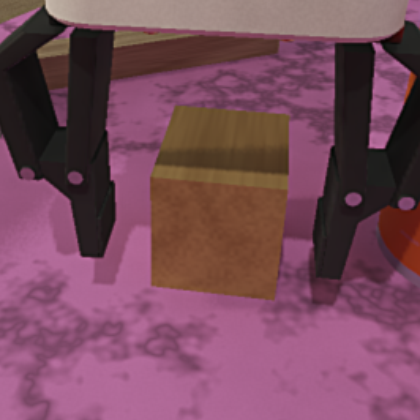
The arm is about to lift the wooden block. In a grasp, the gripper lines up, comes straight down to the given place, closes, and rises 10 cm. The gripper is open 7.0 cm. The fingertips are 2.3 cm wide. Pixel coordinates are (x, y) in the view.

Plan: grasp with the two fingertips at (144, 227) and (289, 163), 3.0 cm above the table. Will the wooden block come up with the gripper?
No
